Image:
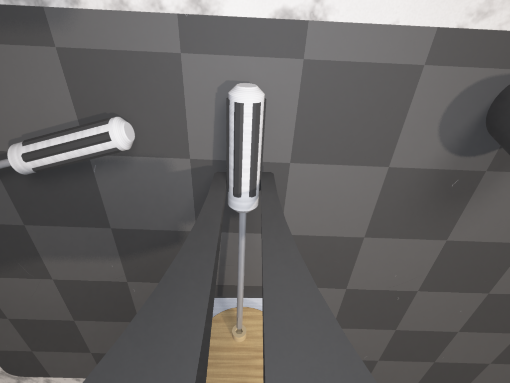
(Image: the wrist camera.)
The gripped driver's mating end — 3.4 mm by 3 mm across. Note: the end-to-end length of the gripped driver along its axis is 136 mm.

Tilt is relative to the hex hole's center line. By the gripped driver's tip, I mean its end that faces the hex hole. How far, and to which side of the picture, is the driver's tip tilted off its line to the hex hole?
3° to the left
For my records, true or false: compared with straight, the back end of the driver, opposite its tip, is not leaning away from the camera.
False
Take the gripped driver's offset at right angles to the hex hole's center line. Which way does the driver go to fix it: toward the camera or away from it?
Toward the camera, 1 mm.
